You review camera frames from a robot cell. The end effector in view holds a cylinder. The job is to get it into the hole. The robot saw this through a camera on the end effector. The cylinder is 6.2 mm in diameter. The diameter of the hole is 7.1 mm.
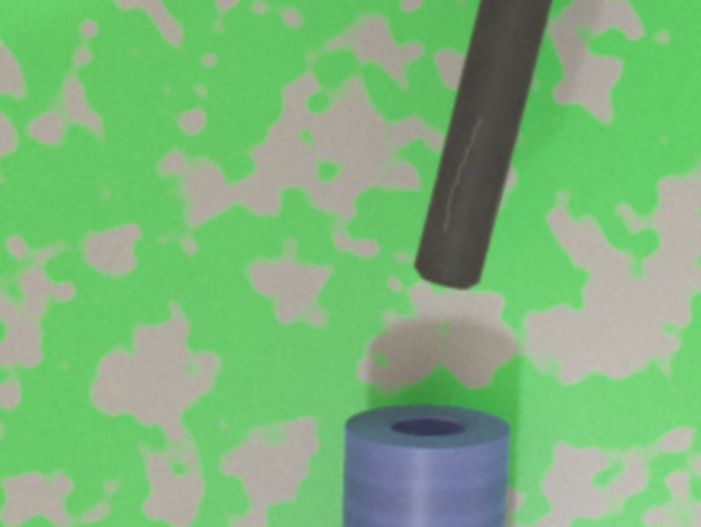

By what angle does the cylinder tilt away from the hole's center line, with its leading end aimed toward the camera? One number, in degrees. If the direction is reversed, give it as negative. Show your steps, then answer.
If it were straight, the cylinder would be seen about 81° from end-on
It's seen about 80° from end-on
Its back end leans 81 - 80 = 1° toward the camera, so its leading end points away from the camera
=> -1

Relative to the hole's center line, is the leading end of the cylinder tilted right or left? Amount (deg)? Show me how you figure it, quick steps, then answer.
Leading end at (444, 282)
20 mm back along its center line: (499, 65)
If it were straight, that would be at (454, 58)
The difference has a component of 45.6 px right
At about 11.39 px/mm, that's 45.6 / 11.39 = 4.0 mm
Its back end leans asin(4.0 / 20) = 12° that way, so its leading end points left
=> Left, 12°

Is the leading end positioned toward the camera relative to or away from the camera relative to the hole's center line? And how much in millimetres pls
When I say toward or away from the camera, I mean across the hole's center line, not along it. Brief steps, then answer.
Leading end at (444, 282), hole at (428, 425)
Gap along the axis ≈ 14.6 mm
Pushed straight in, it lands at (438, 438)
Its miss has a component of 13.5 px toward the camera
Scale that way ≈ 2.9 px/mm
Offset = 13.5 / 2.9 = 4.7 mm
=> Toward, 4.7 mm

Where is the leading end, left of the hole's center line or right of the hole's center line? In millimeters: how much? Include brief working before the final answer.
Leading end at (444, 282), hole at (428, 425)
Gap along the axis ≈ 14.6 mm
Pushed straight in, it lands at (438, 438)
Its miss has a component of 10.3 px right
Scale that way ≈ 10.73 px/mm
Offset = 10.3 / 10.73 = 1.0 mm
=> Right, 1.0 mm
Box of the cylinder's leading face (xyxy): [419, 274, 470, 289]
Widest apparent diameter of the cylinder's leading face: 52 px
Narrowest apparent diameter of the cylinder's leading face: 9 px
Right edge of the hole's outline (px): (465, 426)
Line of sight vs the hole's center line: 75°
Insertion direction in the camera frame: [-0.06, 0.99, 0.14]
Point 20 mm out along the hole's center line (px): (436, 217)
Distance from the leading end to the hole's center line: 4.7 mm
